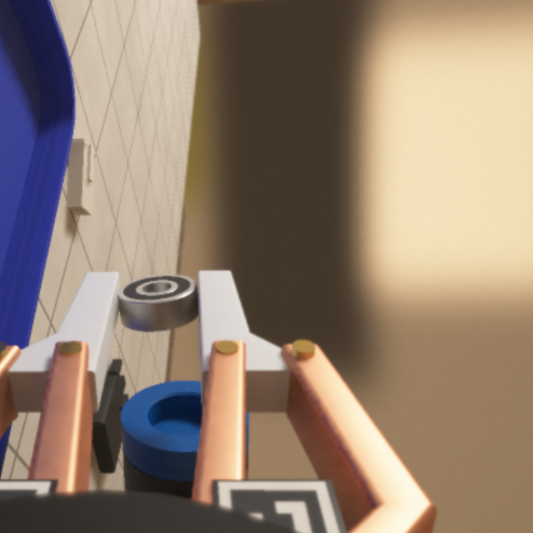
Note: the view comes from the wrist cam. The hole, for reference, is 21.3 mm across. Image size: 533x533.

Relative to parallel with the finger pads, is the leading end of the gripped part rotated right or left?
right
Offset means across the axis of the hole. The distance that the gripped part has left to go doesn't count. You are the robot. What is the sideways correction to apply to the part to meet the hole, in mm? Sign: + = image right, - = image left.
+6 mm
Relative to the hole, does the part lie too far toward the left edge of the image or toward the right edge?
It lies too far toward the left edge.
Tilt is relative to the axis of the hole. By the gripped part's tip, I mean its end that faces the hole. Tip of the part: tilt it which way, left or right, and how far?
5° to the left
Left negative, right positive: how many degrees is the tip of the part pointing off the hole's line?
5°
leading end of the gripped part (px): [160, 315]
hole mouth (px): [184, 412]
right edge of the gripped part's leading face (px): [199, 311]
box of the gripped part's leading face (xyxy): [120, 300, 199, 331]
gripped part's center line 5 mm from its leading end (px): [157, 297]
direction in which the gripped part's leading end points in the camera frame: [0.10, 0.95, 0.28]
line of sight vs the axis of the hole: 58°
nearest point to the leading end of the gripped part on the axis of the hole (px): [183, 312]
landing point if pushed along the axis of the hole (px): [162, 415]
